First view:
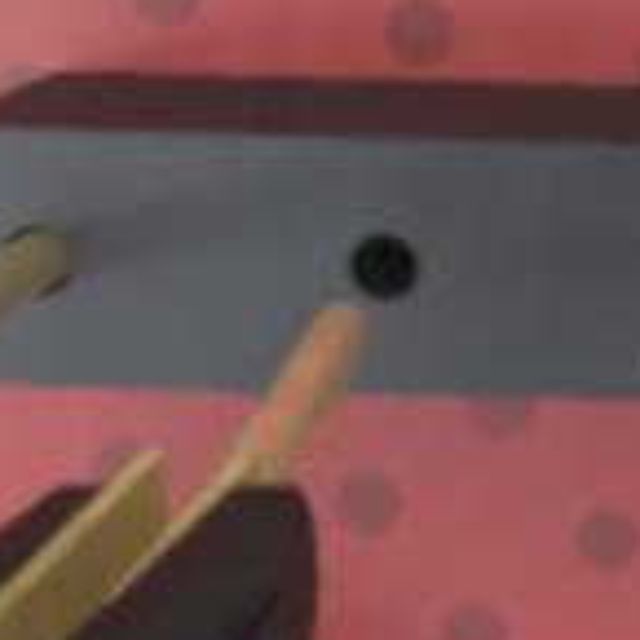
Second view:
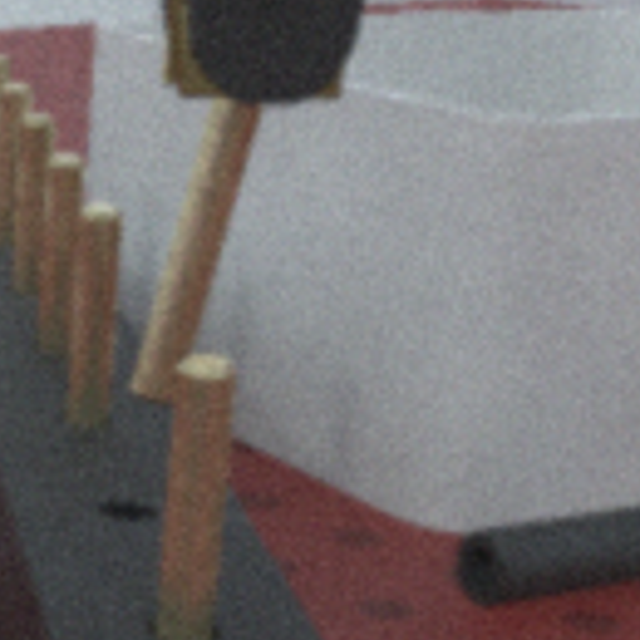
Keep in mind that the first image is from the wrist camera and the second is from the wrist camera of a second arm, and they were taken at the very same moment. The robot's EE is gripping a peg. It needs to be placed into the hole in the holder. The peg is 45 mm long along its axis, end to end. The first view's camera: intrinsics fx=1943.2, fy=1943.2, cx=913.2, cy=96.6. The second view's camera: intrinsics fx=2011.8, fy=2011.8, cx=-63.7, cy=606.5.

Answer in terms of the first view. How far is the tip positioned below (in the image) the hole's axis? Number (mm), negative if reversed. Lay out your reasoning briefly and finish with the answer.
Tip at (347, 326), hole at (382, 269)
Gap along the axis ≈ 10.8 mm
Pushed straight in, it lands at (384, 286)
Its miss has a component of 16.7 px down in the image
Scale that way ≈ 11.44 px/mm
Offset = 16.7 / 11.44 = 1.5 mm
Answer: 1.5

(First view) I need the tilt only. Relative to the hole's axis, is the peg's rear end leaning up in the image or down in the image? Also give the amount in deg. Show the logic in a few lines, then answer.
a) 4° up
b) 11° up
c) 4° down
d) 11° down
Tip at (347, 326)
10 mm back along its center line: (306, 391)
If it were straight, that would be at (308, 368)
The difference has a component of 24.2 px down in the image
At about 12.9 px/mm, that's 24.2 / 12.9 = 1.9 mm
Its rear end leans asin(1.9 / 10) = 11° that way, so its tip points up in the image
Answer: d

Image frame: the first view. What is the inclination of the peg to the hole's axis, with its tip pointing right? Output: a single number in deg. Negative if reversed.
2

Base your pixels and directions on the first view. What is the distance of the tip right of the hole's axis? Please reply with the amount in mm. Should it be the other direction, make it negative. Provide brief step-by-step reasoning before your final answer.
Tip at (347, 326), hole at (382, 269)
Gap along the axis ≈ 10.8 mm
Pushed straight in, it lands at (384, 286)
Its miss has a component of 0.4 px right
Scale that way ≈ 11.87 px/mm
Offset = 0.4 / 11.87 = 0.0 mm
Answer: 0.0
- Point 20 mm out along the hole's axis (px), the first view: (310, 346)
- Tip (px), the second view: (152, 399)
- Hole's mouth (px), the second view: (128, 509)
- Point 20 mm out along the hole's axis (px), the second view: (145, 303)
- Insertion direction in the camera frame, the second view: [-0.04, 0.92, 0.38]
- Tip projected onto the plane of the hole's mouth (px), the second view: (143, 509)

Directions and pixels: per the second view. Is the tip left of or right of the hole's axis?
Right

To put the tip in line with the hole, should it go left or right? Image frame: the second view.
Left
